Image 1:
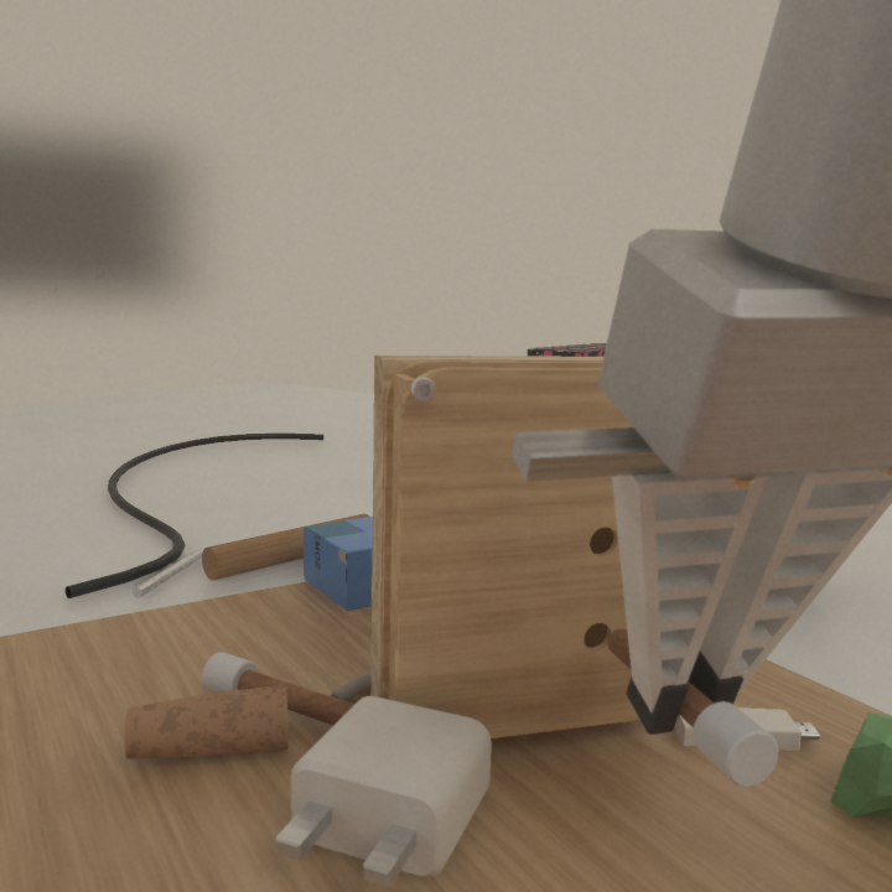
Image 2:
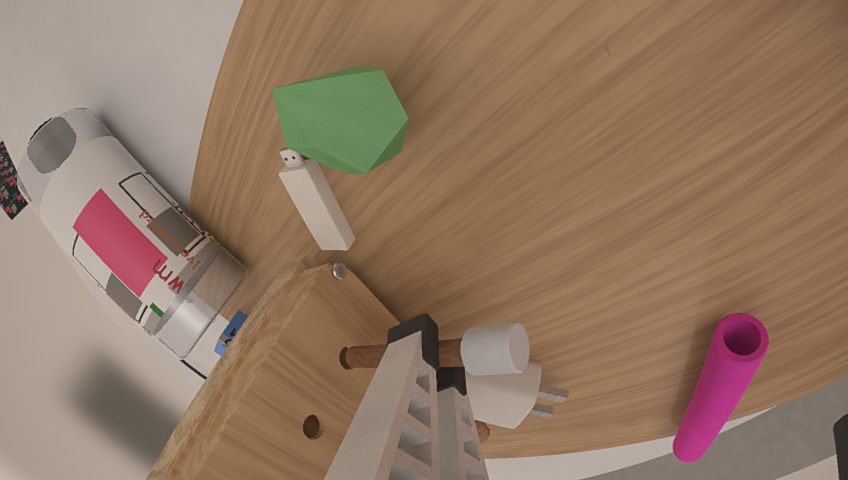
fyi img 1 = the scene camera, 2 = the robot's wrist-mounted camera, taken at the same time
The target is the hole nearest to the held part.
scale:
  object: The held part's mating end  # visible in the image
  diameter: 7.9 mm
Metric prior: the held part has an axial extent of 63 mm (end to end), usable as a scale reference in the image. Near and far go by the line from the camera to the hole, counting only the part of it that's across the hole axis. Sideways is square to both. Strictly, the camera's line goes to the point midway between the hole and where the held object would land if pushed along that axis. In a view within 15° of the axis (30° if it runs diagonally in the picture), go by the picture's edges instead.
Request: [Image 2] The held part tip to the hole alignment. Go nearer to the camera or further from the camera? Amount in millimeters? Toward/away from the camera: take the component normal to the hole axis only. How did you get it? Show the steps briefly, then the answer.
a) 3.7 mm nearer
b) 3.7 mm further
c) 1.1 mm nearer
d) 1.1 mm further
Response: Image 2: tip at (352, 356), hole at (348, 358)
Image 1: tip at (618, 640), hole at (597, 637)
Let g be the gap along the axis, d the offset away from image 2's camera, and s the offset downward in image 2
s ≈ -0.4 mm
In image 2 it looks 1.5 mm out along the axis: 0.64 g + 0.77 d = 1.5
In image 1 it looks -3.5 mm across the axis (down is positive): 0.98 d - 0.2 s = -3.5
Solving: g = 6.7 mm, d = -3.7 mm
Answer: b
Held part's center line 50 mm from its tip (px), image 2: (475, 351)
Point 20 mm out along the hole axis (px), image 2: (386, 357)
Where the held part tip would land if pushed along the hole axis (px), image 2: (341, 357)
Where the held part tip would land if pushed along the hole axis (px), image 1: (607, 630)
